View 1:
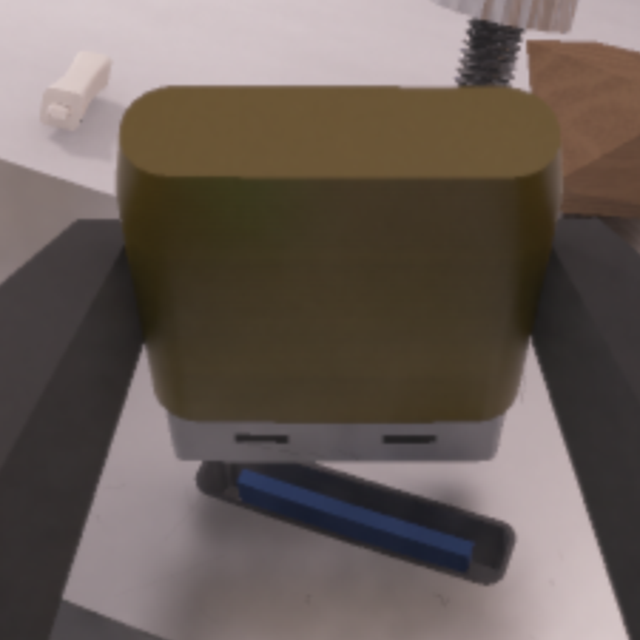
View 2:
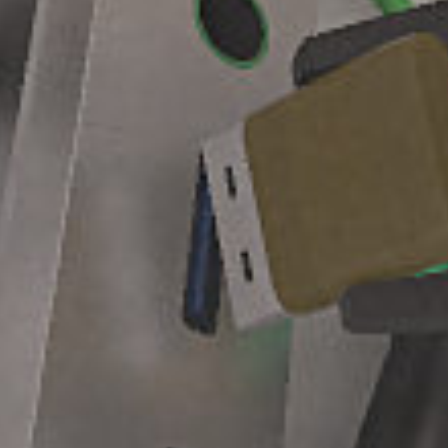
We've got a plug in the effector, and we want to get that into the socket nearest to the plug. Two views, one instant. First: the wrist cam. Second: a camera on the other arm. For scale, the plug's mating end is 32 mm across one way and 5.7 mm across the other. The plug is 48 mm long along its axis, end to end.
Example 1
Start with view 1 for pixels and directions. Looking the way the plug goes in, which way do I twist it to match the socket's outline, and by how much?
Clockwise, 20°
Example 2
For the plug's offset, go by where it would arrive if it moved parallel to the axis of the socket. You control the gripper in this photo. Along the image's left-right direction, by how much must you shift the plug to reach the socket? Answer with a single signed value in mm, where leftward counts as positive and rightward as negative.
-1.8 mm
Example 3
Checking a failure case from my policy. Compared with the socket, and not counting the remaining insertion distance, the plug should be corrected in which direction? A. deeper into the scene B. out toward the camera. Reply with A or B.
B
